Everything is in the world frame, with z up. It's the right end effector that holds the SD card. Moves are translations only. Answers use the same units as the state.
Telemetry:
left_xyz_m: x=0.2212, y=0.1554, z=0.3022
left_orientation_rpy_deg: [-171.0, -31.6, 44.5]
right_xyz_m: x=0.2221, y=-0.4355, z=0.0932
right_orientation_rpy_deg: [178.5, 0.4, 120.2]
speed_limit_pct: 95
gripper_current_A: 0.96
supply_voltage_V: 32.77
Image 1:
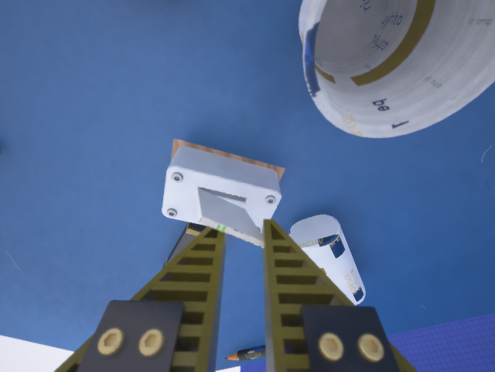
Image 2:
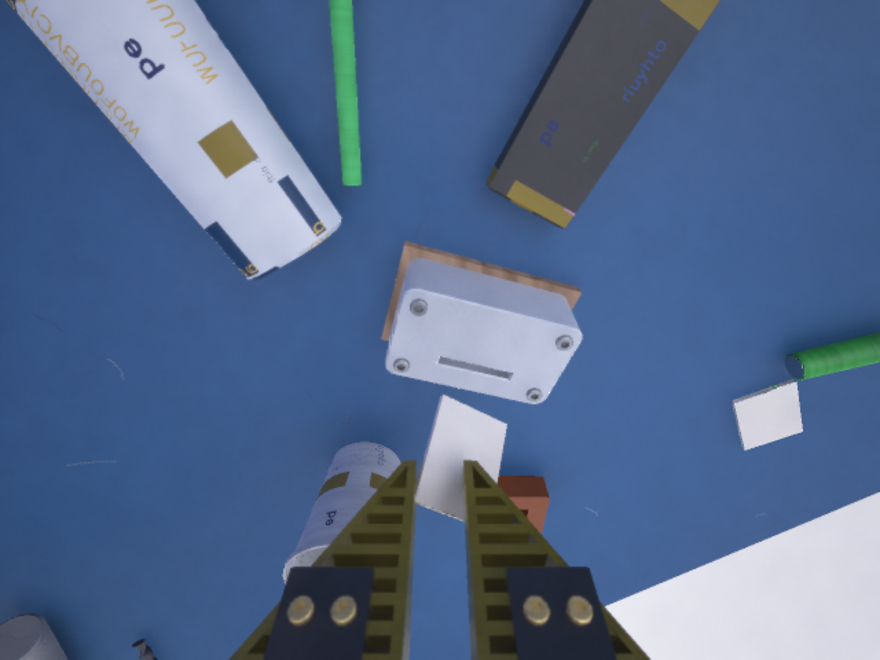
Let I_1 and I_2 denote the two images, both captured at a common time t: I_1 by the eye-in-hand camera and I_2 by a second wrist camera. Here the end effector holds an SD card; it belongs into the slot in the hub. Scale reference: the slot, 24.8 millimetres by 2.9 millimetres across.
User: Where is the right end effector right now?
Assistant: x=0.2221, y=-0.4355, z=0.0932

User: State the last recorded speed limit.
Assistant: 95%
